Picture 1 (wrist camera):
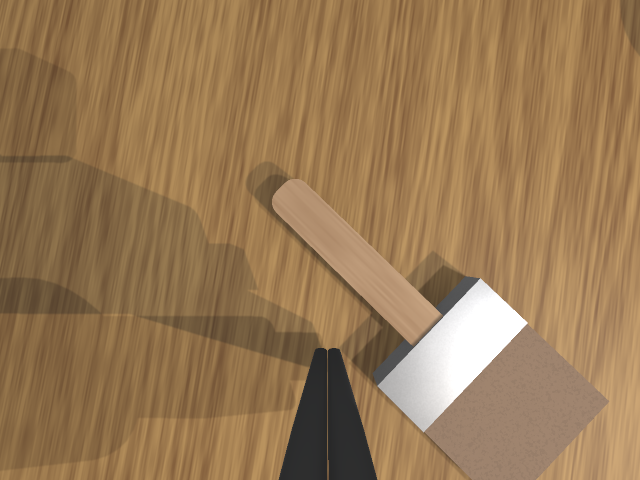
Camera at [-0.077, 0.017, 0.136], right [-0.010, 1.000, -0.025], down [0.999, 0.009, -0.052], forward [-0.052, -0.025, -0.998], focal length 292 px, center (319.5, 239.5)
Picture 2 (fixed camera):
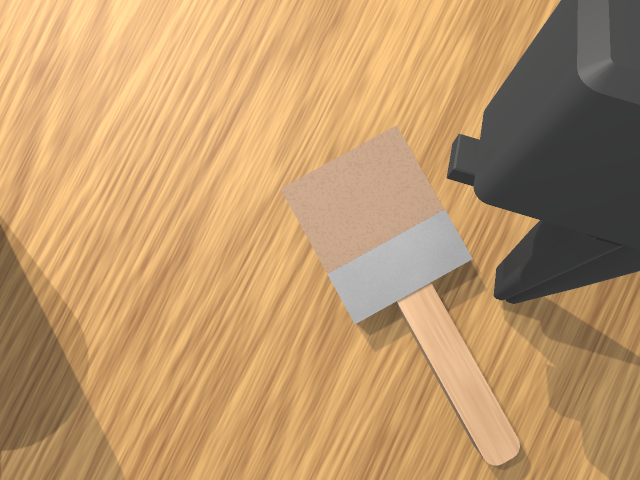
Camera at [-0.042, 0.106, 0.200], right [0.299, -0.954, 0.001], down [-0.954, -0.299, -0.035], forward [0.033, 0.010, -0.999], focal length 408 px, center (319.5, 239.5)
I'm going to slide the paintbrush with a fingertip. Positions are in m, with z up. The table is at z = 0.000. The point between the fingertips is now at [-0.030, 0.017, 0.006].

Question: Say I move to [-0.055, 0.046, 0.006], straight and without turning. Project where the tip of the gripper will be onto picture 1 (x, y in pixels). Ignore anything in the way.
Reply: [393, 306]

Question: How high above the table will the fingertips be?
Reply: 0.006 m

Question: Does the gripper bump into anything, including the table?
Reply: Yes

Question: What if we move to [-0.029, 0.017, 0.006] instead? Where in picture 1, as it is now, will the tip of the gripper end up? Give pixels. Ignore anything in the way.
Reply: [327, 364]

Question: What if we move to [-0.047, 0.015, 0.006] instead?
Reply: [323, 322]
